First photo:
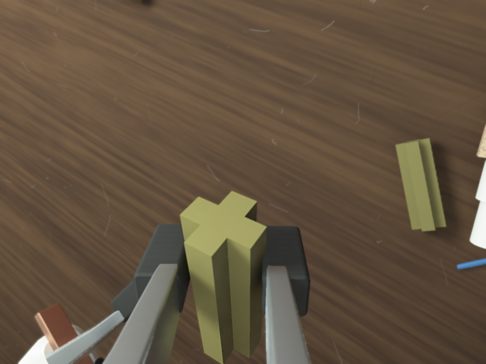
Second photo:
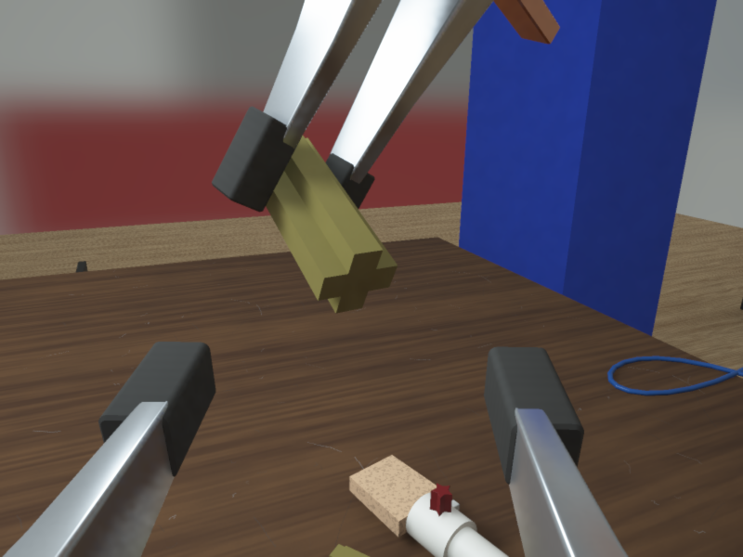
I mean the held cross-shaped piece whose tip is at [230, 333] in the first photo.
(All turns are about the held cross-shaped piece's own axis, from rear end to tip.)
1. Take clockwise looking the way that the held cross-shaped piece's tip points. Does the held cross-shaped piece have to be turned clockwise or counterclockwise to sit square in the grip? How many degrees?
30° counterclockwise

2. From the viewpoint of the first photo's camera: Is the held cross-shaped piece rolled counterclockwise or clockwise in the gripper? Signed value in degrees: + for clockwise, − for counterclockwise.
30

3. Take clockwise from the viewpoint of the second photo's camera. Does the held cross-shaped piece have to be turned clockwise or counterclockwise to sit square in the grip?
Clockwise

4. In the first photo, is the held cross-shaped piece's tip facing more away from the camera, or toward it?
Away
